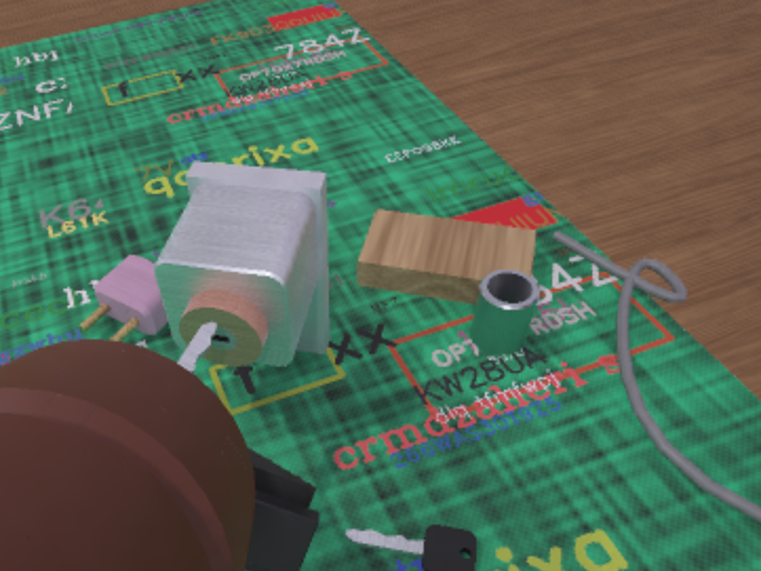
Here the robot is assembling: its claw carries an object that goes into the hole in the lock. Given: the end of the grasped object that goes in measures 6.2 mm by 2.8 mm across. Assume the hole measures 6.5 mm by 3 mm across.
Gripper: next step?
Swing the object's tail end 8° right, pivoting on its leading end. Twist it 18° counterclockwise, as seen from its tail end. Shift the object 3.7 mm right and 11.2 mm away from the camera. Then slide it straight in.
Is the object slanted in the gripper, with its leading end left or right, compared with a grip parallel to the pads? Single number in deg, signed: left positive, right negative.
-8
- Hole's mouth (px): x=220, y=338
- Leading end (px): x=214, y=325
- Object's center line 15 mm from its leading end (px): x=193, y=357
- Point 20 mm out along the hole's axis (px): x=201, y=382
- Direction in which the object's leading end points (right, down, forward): [0.39, -0.71, 0.59]
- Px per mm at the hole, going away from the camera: 1.7
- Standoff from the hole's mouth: 4.6 mm
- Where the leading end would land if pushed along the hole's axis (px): x=218, y=315
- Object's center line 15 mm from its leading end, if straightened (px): x=199, y=359
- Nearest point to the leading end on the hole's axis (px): x=216, y=348
